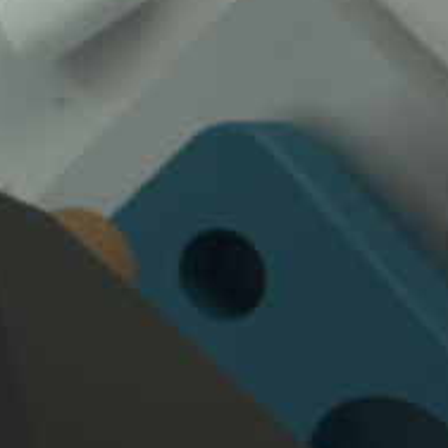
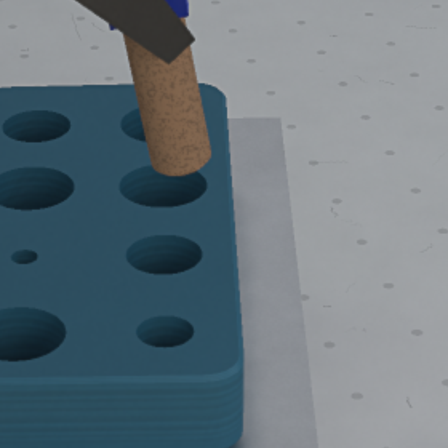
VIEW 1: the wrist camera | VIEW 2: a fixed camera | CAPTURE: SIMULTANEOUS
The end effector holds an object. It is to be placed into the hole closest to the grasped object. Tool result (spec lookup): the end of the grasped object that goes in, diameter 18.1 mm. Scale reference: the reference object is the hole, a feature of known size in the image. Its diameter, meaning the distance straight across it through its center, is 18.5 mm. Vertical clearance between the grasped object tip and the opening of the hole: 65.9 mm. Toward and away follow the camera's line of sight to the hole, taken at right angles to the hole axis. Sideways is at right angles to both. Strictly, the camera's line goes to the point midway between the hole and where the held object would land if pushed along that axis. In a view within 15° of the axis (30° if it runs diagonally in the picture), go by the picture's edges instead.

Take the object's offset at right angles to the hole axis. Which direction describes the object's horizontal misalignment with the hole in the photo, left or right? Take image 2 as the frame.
Right
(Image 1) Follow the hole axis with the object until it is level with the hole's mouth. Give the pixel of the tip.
[230, 227]
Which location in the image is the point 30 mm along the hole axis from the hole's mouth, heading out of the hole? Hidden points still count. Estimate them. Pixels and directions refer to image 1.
[161, 296]
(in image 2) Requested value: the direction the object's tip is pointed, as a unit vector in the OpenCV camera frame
[0.21, 0.74, 0.64]
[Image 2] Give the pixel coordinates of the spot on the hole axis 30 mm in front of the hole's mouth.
[164, 250]
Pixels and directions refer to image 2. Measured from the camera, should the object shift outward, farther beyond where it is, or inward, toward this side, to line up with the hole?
Outward
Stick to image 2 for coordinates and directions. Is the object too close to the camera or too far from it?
Too close
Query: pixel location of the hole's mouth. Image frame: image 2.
[165, 331]
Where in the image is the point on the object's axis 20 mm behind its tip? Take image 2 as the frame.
[170, 104]
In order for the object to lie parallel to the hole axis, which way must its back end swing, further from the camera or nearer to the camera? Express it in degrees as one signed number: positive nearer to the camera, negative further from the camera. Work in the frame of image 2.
-5
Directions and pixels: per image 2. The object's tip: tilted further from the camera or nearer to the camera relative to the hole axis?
Further
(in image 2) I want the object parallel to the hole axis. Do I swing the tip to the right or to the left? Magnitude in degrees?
10° left
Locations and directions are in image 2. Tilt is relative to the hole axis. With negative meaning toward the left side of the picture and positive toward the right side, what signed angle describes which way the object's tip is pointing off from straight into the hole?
+10°
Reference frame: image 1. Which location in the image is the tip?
[77, 266]
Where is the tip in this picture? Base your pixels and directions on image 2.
[181, 160]
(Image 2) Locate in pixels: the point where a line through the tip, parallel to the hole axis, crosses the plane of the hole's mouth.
[183, 345]
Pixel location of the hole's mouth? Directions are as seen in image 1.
[221, 274]
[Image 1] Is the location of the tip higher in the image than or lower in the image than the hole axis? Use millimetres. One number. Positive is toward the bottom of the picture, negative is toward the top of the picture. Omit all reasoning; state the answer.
-8.3
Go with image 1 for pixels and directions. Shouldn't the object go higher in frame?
No
